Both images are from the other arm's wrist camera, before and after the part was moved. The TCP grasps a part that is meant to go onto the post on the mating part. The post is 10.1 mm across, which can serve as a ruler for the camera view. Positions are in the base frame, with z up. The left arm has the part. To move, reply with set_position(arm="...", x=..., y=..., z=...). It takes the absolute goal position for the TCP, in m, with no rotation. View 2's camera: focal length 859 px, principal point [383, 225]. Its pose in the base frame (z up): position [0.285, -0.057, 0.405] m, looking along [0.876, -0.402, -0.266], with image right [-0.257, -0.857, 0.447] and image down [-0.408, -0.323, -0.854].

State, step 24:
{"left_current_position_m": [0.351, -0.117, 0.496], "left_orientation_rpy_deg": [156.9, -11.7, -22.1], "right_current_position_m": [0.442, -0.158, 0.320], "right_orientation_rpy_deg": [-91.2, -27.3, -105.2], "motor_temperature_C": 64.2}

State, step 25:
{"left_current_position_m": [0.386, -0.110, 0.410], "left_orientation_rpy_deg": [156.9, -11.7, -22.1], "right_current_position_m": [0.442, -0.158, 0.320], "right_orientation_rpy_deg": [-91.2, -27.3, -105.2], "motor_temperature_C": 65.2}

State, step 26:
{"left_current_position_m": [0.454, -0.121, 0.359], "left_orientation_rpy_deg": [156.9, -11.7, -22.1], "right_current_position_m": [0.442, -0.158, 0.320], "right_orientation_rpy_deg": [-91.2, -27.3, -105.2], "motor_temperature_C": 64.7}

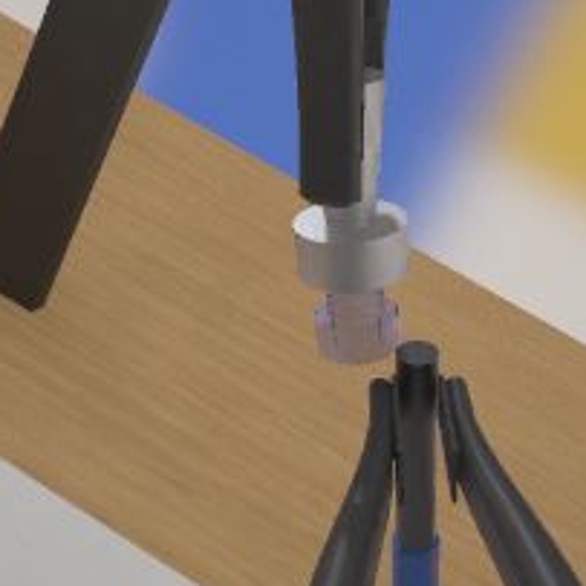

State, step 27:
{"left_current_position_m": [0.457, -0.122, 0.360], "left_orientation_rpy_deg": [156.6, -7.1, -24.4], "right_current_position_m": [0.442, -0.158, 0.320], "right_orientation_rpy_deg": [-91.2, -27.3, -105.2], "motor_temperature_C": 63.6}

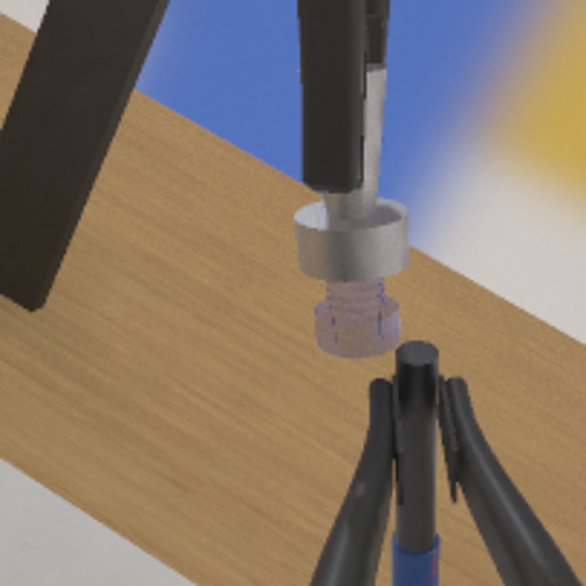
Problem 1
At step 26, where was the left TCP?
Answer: [0.454, -0.121, 0.359]
